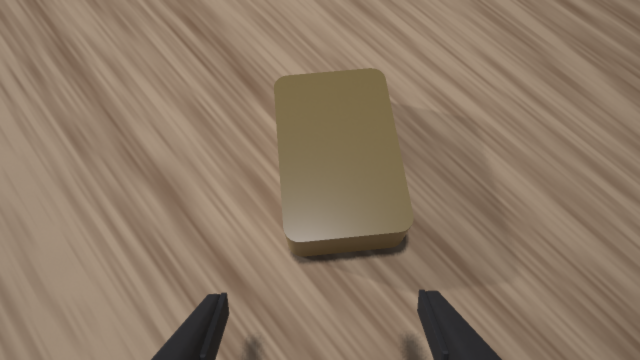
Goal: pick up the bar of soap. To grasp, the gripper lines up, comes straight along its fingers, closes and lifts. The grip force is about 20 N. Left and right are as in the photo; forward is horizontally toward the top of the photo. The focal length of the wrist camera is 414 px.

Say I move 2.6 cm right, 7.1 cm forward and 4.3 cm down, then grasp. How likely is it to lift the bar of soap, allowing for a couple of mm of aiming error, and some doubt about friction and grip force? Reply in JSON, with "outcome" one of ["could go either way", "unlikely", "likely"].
{"outcome": "unlikely"}
